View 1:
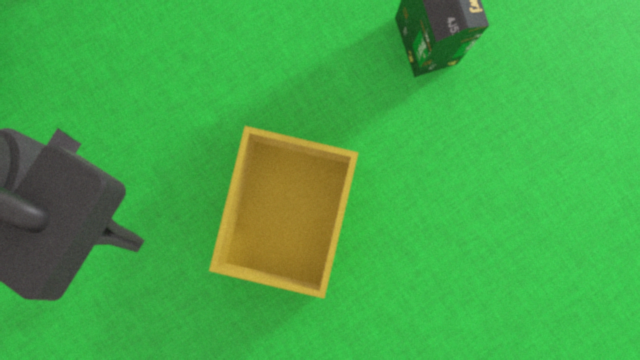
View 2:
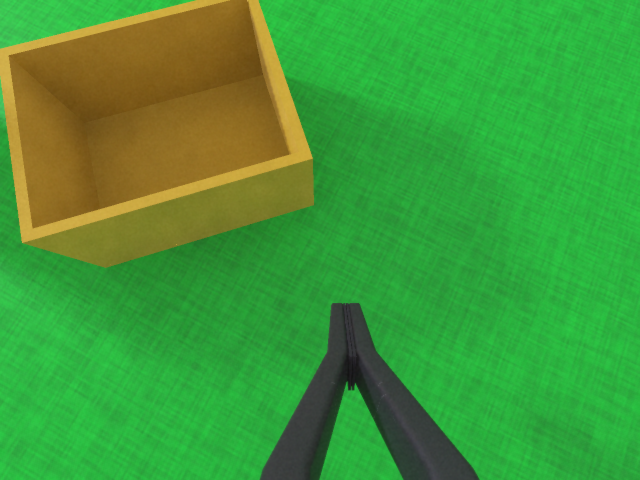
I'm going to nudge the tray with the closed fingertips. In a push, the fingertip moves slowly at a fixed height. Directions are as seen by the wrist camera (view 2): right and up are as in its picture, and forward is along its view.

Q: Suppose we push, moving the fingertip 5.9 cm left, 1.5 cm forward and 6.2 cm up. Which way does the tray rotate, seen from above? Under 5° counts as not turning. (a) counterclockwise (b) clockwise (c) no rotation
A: c

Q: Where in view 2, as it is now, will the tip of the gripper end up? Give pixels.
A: (195, 153)
